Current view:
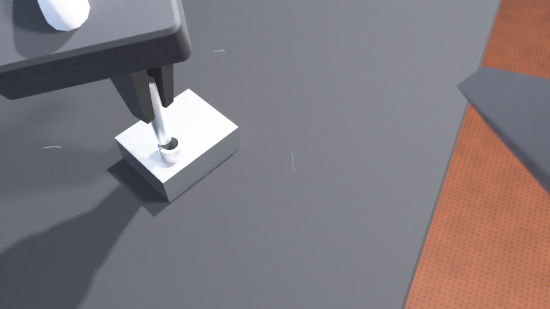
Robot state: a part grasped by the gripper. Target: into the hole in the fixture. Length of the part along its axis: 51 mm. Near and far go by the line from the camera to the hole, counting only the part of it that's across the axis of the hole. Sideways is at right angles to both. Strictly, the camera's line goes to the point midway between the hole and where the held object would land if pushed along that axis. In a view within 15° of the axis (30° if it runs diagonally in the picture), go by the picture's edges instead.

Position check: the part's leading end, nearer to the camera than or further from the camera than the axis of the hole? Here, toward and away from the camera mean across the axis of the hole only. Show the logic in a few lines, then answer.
Tip at [163, 139], hole at [170, 143]
Gap along the axis ≈ 1.3 mm
Pushed straight in, it lands at [163, 140]
Its miss has a component of 4.9 px further from the camera
Scale that way ≈ 1.17 px/mm
Offset = 4.9 / 1.17 = 4.2 mm
Answer: Further
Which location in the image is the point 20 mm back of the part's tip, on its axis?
[157, 118]
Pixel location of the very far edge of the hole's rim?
[168, 137]
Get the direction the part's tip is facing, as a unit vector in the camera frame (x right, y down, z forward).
[0.01, 0.61, 0.79]
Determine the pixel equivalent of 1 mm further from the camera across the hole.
1.2
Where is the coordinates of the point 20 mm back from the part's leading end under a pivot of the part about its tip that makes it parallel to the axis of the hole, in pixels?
[157, 118]
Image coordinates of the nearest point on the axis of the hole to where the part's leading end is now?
[169, 142]
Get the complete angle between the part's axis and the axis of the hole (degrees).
0
